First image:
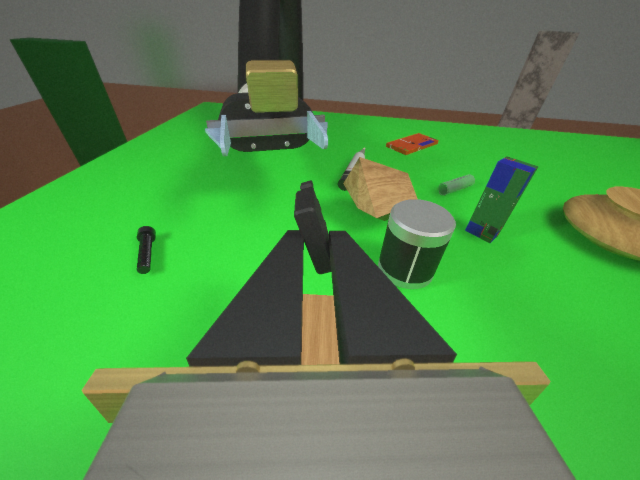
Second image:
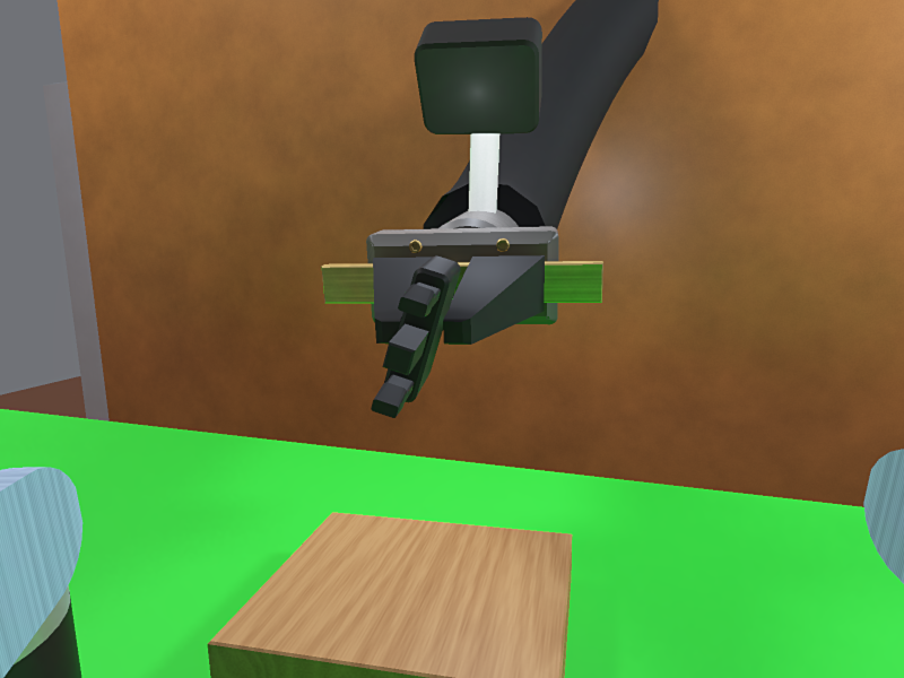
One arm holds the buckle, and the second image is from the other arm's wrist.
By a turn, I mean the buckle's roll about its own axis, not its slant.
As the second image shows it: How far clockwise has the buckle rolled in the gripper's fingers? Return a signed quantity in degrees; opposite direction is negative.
18
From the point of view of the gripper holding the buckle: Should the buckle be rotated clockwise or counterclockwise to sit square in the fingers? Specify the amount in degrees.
18° clockwise
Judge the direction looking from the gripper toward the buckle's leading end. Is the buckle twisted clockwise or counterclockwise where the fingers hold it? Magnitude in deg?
18° counterclockwise
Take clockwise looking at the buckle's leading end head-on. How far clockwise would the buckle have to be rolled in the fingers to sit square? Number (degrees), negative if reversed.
-18
